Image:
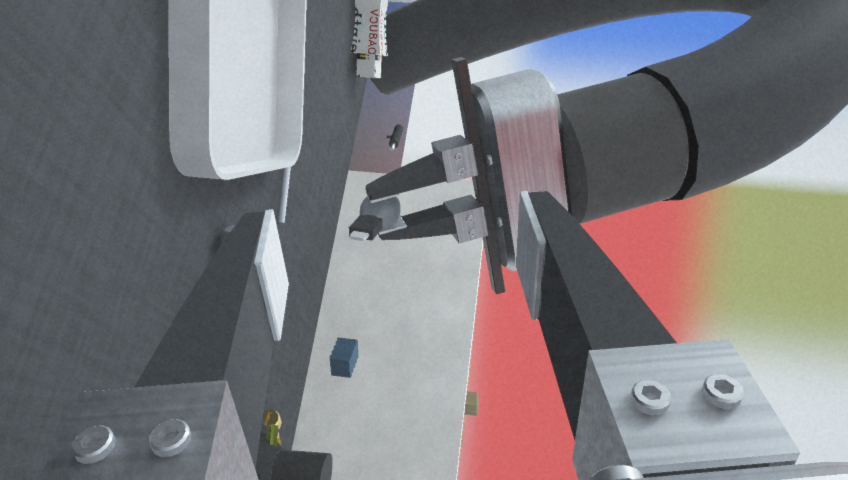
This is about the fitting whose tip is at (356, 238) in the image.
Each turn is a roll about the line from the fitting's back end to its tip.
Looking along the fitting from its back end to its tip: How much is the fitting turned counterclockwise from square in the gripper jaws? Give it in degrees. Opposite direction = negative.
13
